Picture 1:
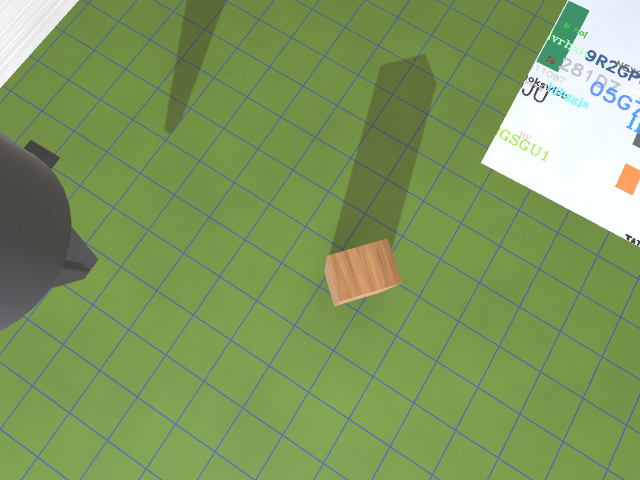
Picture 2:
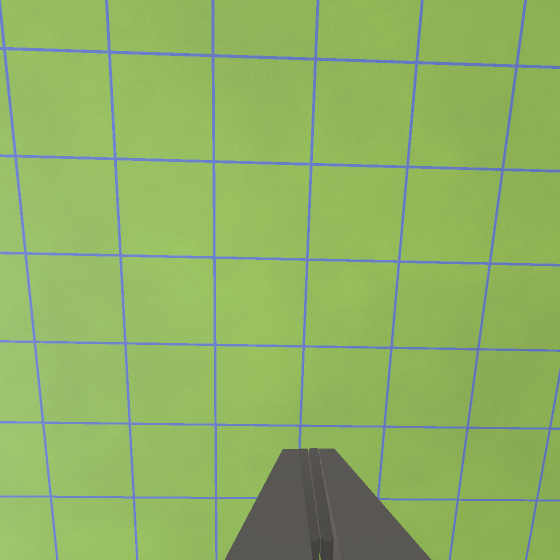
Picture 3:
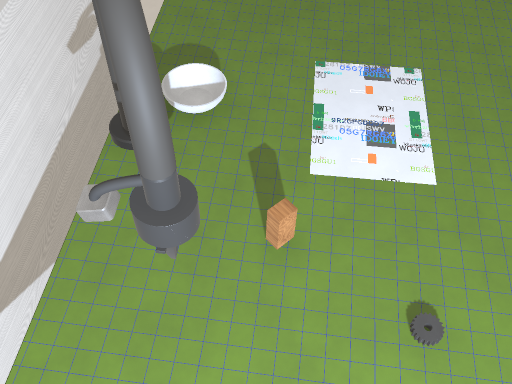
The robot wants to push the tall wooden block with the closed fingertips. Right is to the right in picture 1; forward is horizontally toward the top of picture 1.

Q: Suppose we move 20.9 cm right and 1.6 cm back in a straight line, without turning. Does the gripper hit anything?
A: Yes
